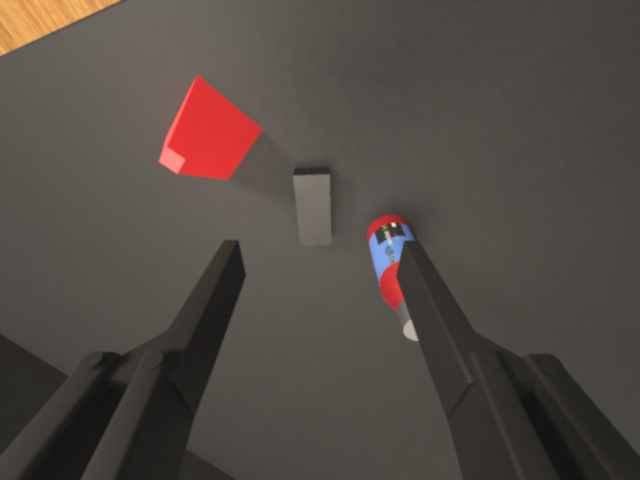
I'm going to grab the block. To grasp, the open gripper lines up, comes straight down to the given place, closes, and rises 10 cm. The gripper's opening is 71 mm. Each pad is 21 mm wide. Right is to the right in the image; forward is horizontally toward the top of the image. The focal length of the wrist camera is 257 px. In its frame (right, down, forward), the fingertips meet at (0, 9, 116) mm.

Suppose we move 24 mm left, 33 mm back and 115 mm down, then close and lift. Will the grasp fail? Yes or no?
No

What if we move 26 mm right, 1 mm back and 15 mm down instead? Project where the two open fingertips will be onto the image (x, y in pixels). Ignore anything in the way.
(301, 241) and (443, 241)

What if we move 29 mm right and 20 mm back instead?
(308, 290) and (451, 291)
